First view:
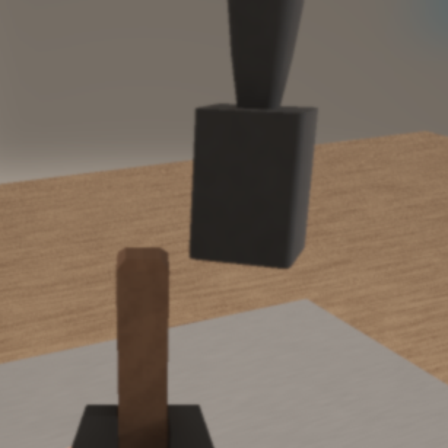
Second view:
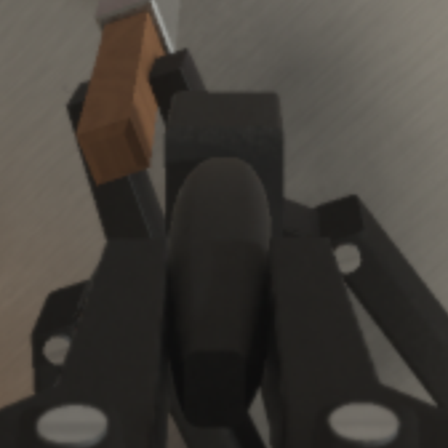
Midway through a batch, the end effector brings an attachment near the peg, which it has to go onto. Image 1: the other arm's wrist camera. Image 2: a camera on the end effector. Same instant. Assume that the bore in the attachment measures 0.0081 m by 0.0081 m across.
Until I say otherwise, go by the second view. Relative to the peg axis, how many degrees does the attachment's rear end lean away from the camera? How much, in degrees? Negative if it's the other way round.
-7

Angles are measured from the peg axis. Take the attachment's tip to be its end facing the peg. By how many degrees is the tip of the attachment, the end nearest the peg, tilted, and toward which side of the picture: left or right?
2° to the right

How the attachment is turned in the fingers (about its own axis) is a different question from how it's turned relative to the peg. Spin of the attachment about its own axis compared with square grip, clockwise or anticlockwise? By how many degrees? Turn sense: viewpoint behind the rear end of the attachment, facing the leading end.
0°

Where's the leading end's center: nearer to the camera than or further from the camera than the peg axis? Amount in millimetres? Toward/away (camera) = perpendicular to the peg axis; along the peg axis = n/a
Nearer, 3.6 mm

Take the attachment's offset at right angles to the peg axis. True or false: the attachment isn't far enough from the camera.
True

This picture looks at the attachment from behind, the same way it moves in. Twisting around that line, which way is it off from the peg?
Clockwise.

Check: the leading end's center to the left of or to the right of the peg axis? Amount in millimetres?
Right, 15.1 mm

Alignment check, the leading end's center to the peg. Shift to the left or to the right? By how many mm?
Left, 15.1 mm

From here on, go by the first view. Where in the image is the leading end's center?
[248, 253]

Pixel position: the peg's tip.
[142, 253]

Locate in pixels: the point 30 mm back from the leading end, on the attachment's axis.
[264, 29]

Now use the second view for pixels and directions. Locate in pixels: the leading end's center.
[226, 143]

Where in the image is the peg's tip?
[112, 155]

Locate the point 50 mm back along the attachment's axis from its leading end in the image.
[220, 267]

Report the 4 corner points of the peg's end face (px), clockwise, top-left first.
[87, 144], [123, 132], [136, 165], [101, 177]

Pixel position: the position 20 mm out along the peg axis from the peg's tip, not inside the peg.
[101, 215]

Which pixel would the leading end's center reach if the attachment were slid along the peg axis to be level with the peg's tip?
[226, 140]

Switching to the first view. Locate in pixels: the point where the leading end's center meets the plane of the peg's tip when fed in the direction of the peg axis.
[247, 260]

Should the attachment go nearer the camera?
No

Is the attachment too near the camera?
Yes
